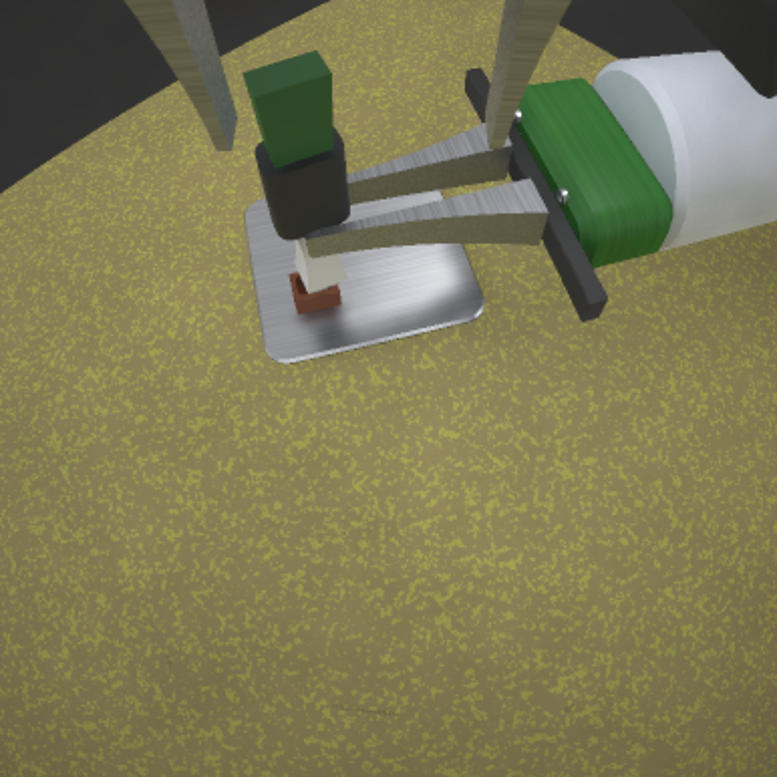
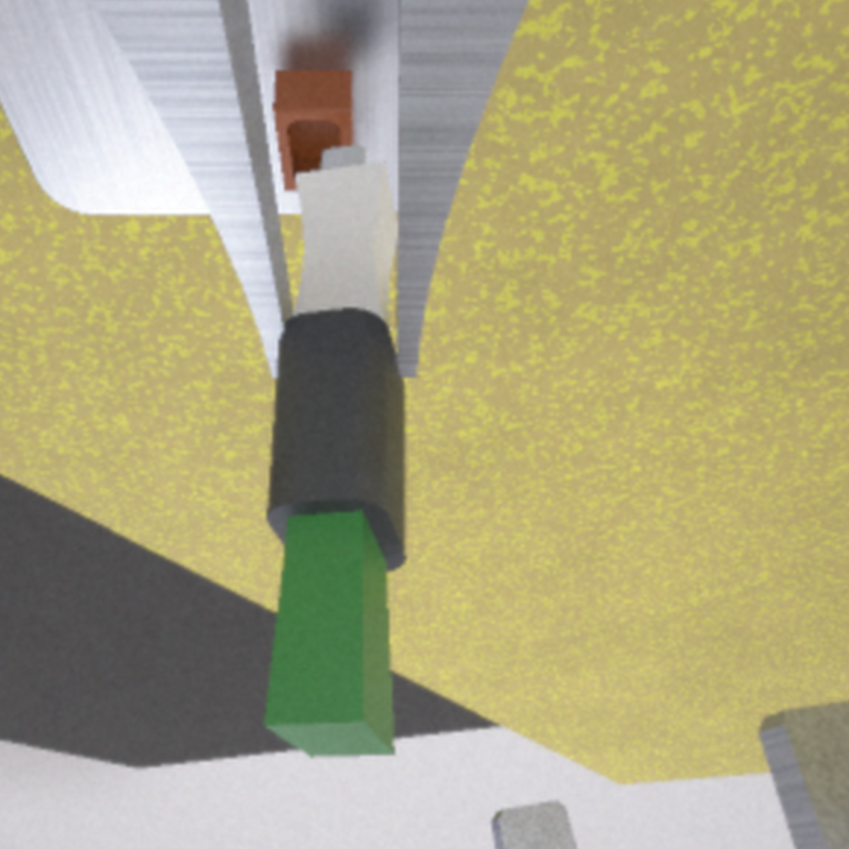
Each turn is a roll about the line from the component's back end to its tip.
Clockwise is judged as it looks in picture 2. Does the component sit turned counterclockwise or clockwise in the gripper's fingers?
counterclockwise
